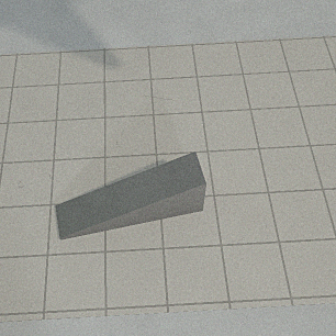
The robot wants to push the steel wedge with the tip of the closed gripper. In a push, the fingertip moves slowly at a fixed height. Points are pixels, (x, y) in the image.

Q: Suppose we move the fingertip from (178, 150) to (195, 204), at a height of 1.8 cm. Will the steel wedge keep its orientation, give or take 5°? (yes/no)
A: no
